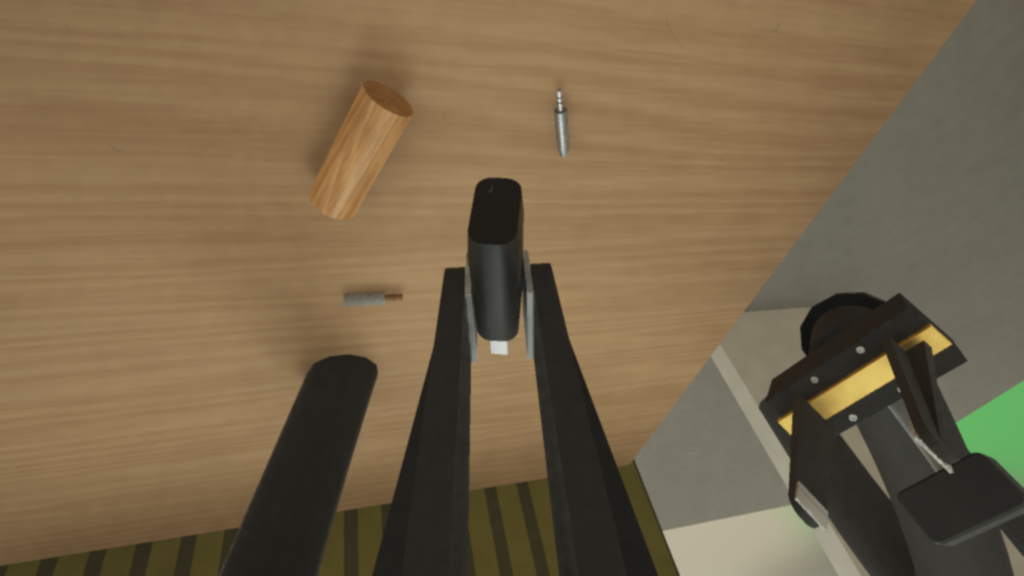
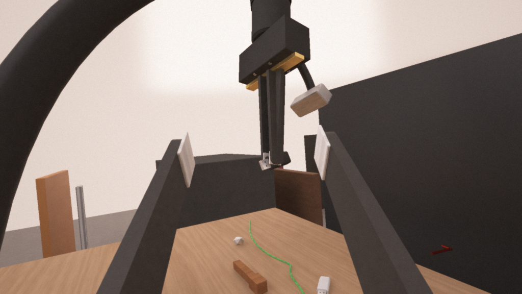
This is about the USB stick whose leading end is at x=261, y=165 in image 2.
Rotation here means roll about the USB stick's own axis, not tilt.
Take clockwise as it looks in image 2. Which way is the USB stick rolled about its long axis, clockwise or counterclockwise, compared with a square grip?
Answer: Counterclockwise

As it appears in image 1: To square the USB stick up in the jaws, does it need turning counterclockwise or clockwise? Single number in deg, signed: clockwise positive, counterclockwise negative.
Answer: -8
